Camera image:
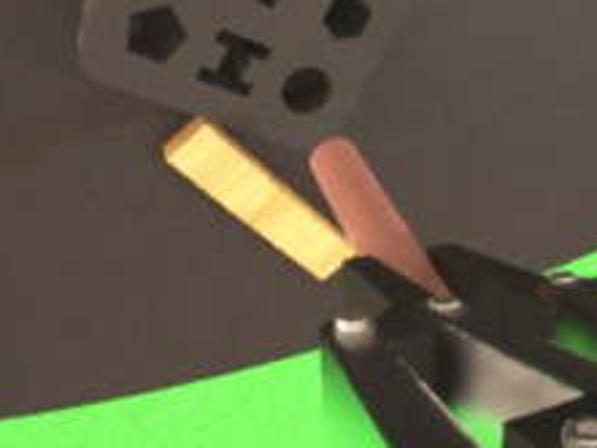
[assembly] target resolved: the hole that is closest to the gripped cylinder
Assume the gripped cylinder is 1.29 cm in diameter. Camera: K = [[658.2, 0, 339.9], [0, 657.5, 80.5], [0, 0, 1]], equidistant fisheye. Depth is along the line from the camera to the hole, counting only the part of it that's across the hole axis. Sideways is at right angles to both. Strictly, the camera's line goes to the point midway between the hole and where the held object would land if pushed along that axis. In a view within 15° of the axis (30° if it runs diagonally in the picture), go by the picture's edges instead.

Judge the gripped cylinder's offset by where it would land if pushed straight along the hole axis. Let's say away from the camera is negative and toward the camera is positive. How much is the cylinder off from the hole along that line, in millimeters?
-7.1 mm
